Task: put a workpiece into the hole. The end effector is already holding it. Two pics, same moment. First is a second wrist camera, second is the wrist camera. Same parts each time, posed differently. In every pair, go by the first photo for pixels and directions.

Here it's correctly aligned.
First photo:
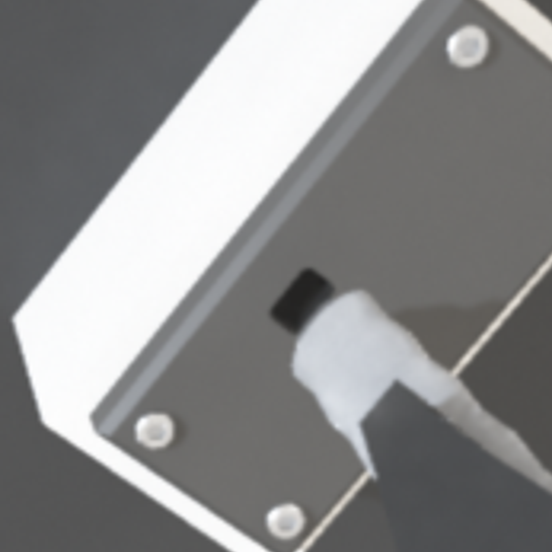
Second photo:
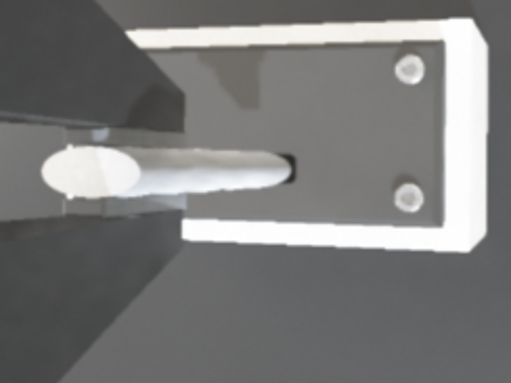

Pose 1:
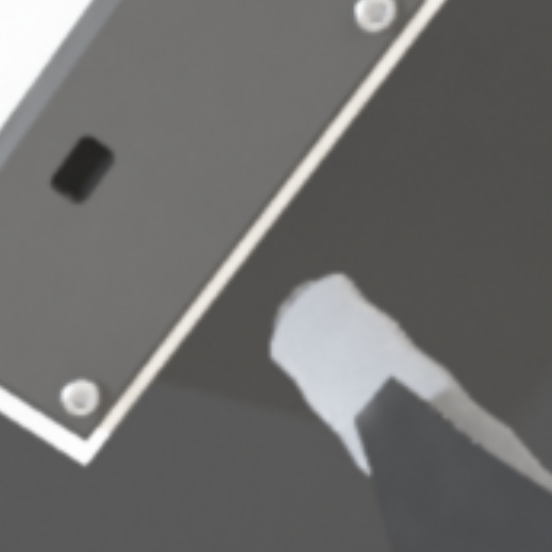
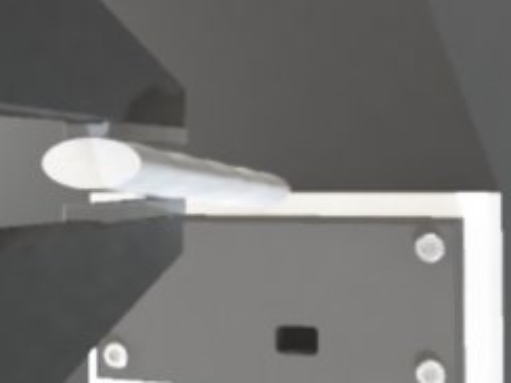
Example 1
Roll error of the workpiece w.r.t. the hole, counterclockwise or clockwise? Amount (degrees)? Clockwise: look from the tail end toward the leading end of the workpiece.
clockwise, 1.3 degrees
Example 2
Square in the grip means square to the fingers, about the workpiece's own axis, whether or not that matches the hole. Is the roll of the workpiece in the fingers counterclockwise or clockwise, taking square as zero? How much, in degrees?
0.0 degrees
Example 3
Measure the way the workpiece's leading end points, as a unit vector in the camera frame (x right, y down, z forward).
[-0.13, -0.36, 0.92]

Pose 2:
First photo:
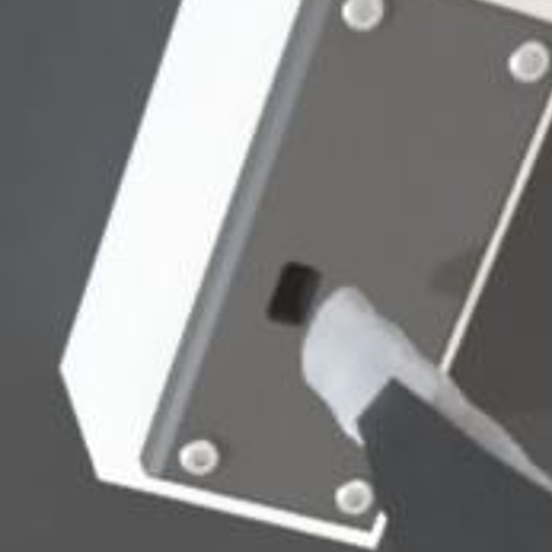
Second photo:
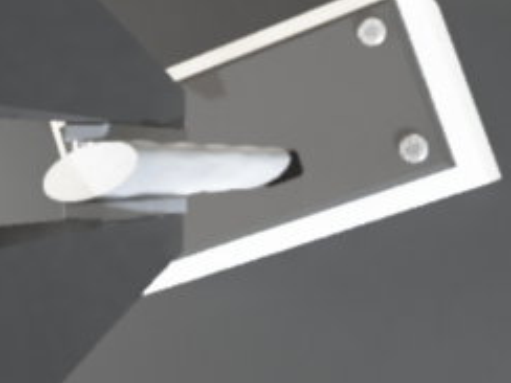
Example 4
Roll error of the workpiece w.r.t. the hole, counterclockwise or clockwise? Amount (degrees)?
0.0 degrees
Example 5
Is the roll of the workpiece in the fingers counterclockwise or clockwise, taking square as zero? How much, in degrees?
counterclockwise, 19.9 degrees
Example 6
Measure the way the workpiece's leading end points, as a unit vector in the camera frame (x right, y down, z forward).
[-0.08, -0.32, 0.94]

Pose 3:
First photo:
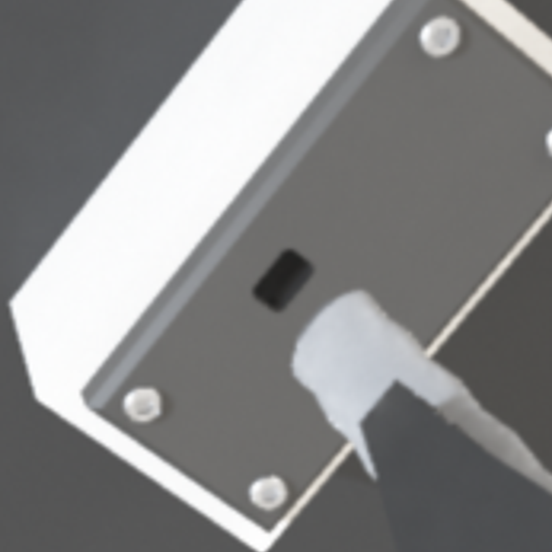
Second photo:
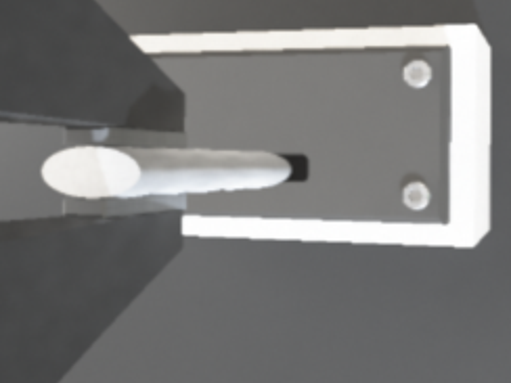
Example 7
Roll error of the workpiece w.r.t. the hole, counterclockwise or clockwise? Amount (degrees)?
0.0 degrees
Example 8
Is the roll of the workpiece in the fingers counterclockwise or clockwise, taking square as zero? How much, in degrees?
0.0 degrees
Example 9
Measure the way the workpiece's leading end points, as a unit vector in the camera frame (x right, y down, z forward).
[-0.08, -0.33, 0.94]

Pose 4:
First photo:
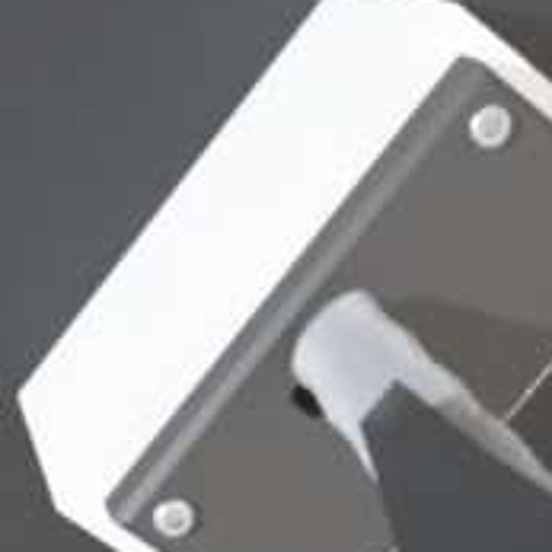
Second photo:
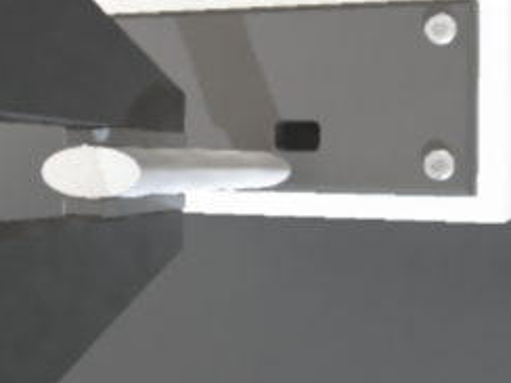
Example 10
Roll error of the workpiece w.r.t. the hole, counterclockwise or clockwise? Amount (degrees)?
0.0 degrees
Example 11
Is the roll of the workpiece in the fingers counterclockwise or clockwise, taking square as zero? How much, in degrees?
0.0 degrees
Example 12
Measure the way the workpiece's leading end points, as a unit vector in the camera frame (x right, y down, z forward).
[-0.08, -0.33, 0.94]

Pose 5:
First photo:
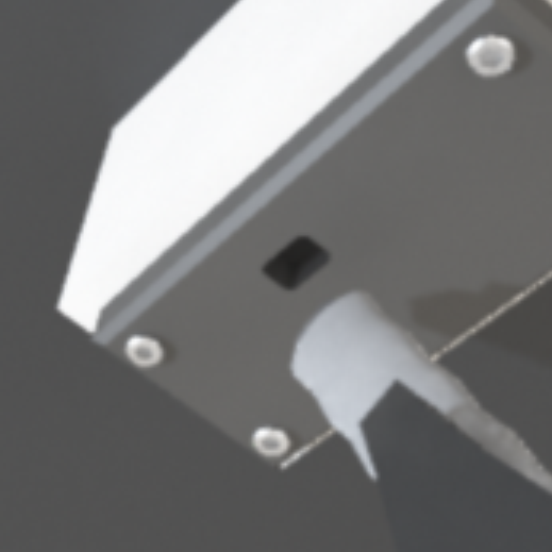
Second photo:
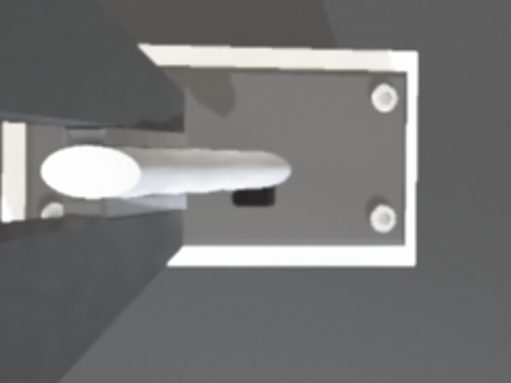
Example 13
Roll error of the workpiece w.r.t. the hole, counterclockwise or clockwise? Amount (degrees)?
clockwise, 0.7 degrees
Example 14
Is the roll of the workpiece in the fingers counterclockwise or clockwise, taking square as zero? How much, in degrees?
clockwise, 0.7 degrees
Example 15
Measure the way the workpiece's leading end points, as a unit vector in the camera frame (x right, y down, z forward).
[-0.08, -0.33, 0.94]
